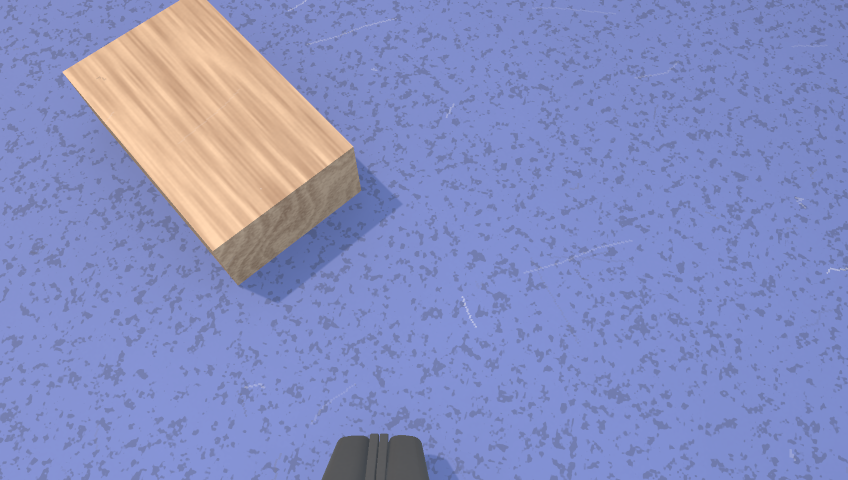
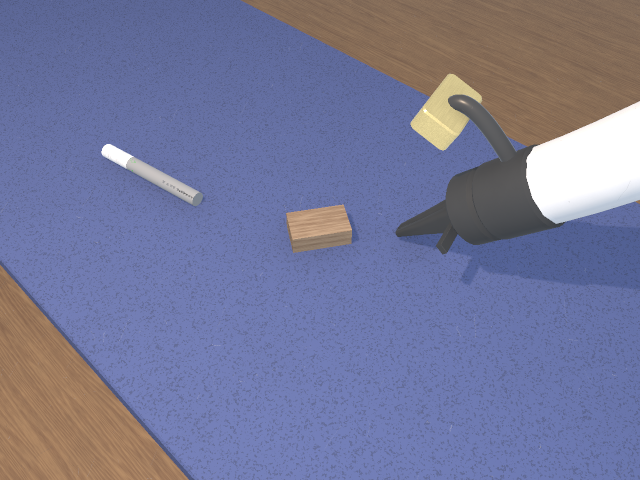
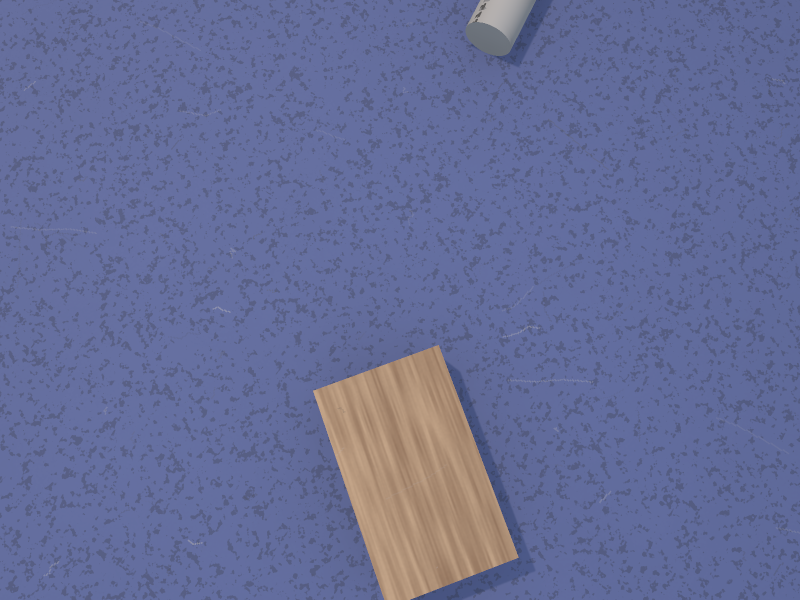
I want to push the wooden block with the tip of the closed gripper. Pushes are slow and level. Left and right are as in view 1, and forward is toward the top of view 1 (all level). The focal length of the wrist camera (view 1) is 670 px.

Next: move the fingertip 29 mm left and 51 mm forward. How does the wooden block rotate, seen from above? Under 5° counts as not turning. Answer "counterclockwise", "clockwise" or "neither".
neither

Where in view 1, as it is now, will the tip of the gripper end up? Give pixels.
(258, 214)

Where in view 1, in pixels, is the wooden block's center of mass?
(216, 133)

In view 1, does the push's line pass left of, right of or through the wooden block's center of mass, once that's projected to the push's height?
Through it
